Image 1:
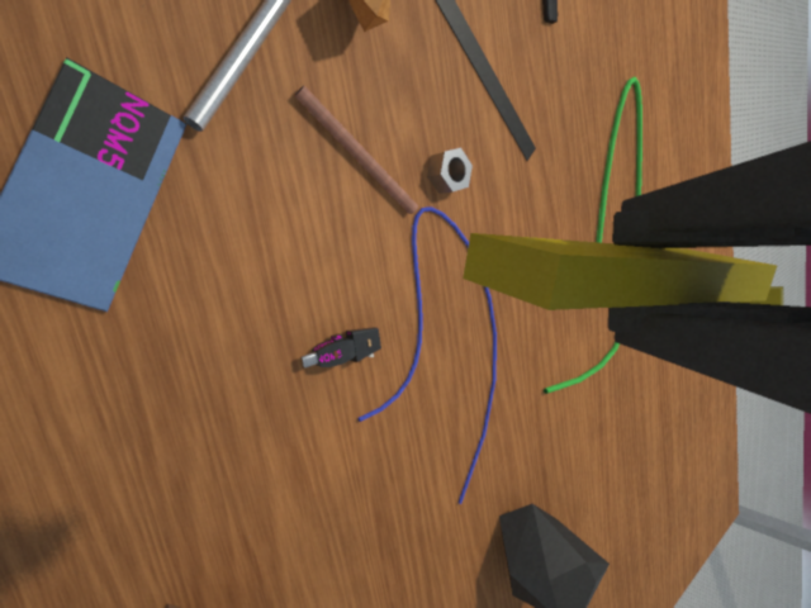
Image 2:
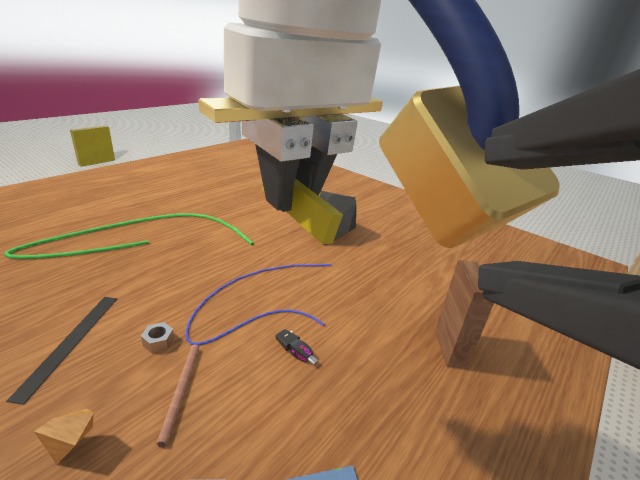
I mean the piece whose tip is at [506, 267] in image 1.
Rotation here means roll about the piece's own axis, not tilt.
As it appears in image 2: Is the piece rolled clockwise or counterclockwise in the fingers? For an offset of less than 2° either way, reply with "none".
Clockwise
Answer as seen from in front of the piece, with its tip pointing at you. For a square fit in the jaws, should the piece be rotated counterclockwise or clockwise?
Counterclockwise
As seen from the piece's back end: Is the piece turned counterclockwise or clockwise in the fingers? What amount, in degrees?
Counterclockwise, 12°
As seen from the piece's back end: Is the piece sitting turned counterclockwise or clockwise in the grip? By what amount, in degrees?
Counterclockwise, 12°
